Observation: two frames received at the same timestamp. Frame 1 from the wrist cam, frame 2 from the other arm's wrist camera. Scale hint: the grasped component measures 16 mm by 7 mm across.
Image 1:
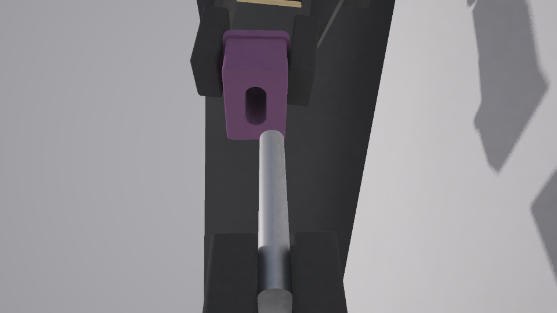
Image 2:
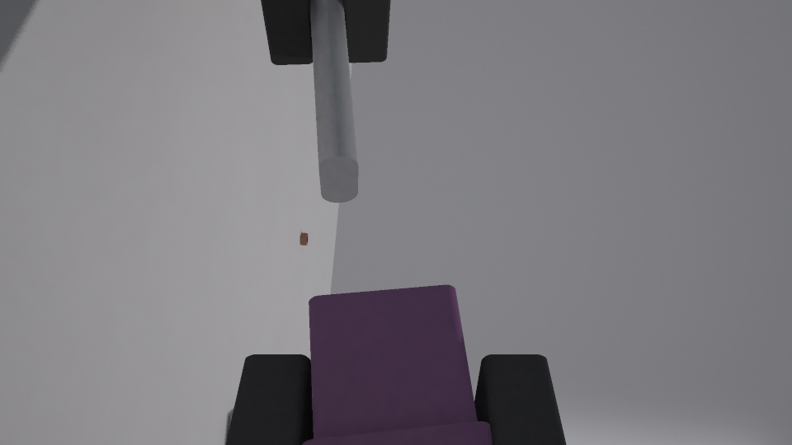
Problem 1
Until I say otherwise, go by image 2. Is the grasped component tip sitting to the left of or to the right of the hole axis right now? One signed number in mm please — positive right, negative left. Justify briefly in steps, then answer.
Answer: Tip at (339, 181), hole at (381, 323)
Gap along the axis ≈ 26.7 mm
Pushed straight in, it lands at (348, 319)
Its miss has a component of 32.0 px left
Scale that way ≈ 6.07 px/mm
Offset = 32.0 / 6.07 = 5.3 mm
So: -5.3
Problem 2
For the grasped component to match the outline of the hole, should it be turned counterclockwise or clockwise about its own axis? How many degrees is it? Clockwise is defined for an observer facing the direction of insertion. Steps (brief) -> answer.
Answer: Across its tip, its midline runs from (320, 182) to (358, 180)
Matched to the hole, that would run from (320, 182) to (358, 179)
So it's rolled about 2° counterclockwise
So: 2° clockwise
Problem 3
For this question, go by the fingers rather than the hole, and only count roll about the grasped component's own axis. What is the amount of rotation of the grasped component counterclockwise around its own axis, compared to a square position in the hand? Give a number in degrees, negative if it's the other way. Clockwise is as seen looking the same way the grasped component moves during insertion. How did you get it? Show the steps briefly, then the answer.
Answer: Across its tip, its midline runs from (320, 182) to (358, 180)
Square in the fingers, that would run from (320, 182) to (358, 180)
So it's rolled about 0°
So: 0
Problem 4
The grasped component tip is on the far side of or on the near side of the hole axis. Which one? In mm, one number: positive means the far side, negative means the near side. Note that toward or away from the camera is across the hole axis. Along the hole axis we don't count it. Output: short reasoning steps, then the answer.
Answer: Image 2: tip at (339, 181), hole at (381, 323)
Image 1: tip at (271, 150), hole at (255, 106)
Let g be the gap along the axis, d the offset away from image 2's camera, and s the offset to the right in image 2
s ≈ -5.3 mm
In image 2 it looks 26.6 mm out along the axis: 0.95 g - 0.32 d - 0.01 s = 26.6
In image 1 it looks 12.7 mm out along the axis: 0.6 g + 0.8 d + 0.01 s = 12.7
Solving: g = 26.6 mm, d = -4.0 mm
So: -4.0
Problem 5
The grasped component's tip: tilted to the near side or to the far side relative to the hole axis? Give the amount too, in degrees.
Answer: 1° to the far side
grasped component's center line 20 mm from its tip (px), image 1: (273, 202)
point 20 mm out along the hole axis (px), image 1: (254, 145)
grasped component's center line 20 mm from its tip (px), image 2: (333, 96)
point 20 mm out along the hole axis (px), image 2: (371, 220)
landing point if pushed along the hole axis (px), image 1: (271, 98)
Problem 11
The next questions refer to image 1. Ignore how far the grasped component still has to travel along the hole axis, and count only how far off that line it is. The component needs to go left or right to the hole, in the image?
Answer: Left
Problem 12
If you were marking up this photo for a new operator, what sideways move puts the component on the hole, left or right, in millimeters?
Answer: Left, 5.3 mm
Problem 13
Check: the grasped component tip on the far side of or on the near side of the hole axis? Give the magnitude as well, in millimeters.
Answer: 3.8 mm to the near side
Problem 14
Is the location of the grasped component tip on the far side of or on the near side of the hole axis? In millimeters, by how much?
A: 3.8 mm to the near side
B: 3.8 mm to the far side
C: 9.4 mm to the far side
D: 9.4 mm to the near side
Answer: A
